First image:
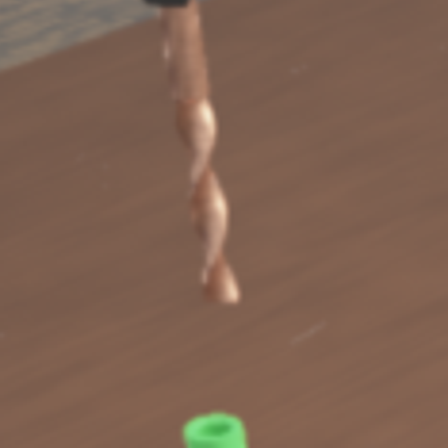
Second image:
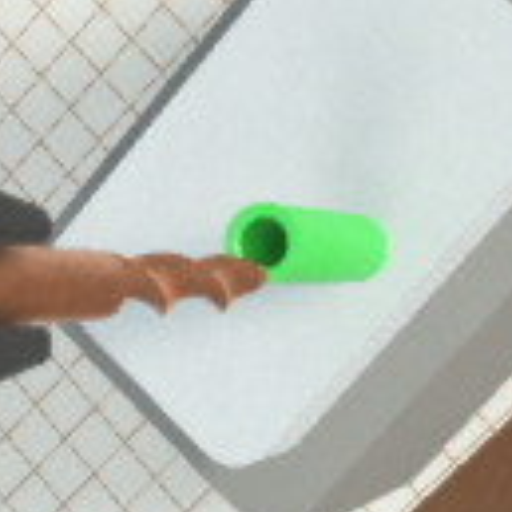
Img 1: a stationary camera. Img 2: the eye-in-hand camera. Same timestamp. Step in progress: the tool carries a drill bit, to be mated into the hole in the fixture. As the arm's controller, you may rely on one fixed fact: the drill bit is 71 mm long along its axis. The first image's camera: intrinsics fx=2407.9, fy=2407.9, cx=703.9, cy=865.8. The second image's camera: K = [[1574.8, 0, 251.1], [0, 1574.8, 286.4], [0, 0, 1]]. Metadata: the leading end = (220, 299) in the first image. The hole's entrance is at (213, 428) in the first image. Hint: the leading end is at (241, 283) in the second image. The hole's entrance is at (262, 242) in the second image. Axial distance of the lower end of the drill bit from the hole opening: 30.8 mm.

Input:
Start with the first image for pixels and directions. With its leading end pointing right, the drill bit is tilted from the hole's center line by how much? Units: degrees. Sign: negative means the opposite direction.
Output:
0
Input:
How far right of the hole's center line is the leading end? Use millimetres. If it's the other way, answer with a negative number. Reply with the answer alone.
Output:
+5.1
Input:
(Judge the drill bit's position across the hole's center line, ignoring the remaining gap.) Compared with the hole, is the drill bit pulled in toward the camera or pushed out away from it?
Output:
Pulled in
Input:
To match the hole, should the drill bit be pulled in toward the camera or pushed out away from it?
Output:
Pushed out
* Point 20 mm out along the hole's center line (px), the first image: (199, 336)
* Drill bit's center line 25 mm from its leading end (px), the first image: (201, 173)
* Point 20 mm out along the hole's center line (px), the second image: (208, 239)
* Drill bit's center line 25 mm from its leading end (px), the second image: (157, 284)
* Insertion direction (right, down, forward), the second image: [0.35, -0.01, 0.94]
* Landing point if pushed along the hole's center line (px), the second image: (320, 283)
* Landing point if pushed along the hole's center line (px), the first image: (241, 444)
